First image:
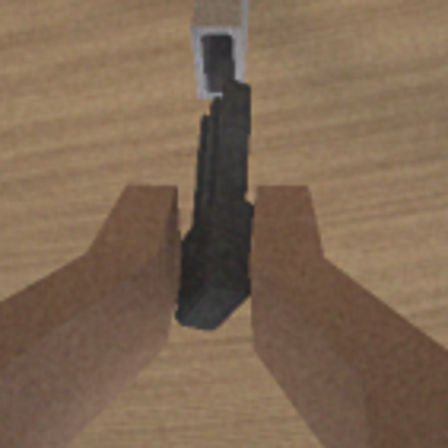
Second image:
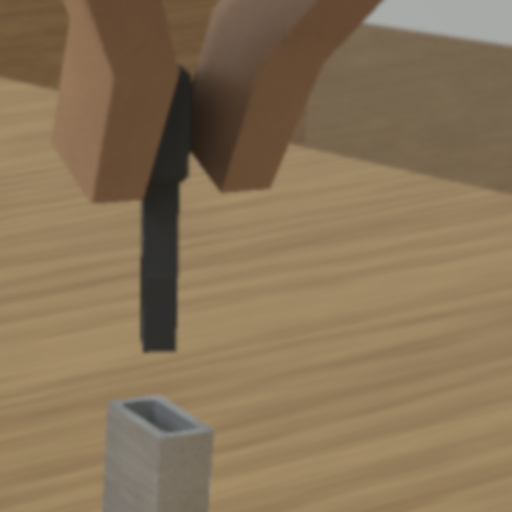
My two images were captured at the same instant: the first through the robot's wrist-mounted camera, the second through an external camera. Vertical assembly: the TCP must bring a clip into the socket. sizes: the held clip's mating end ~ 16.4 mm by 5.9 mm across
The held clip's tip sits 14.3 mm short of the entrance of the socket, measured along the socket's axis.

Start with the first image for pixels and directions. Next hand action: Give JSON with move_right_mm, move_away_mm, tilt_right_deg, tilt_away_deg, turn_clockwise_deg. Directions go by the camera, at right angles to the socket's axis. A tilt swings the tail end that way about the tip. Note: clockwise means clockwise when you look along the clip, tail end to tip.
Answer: {"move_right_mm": -2.1, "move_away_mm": 2.2, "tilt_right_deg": 0, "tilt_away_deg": -7, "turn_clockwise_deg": -25}
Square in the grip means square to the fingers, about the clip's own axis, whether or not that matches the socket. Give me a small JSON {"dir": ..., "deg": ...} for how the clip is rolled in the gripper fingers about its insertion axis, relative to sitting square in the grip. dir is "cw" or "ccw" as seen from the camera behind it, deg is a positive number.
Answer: {"dir": "cw", "deg": 25.3}
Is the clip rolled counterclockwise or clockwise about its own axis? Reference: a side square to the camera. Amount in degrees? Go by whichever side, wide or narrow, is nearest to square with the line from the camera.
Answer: clockwise, 19.0 deg
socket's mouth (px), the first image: (218, 64)
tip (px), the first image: (225, 101)
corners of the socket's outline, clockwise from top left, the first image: (200, 34), (232, 33), (236, 93), (206, 93)
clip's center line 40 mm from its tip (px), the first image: (214, 271)
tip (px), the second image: (157, 344)
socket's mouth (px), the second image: (159, 415)
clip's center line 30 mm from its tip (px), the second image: (160, 174)
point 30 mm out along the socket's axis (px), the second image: (169, 254)
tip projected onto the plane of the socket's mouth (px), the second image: (153, 420)
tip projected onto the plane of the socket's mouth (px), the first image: (228, 57)
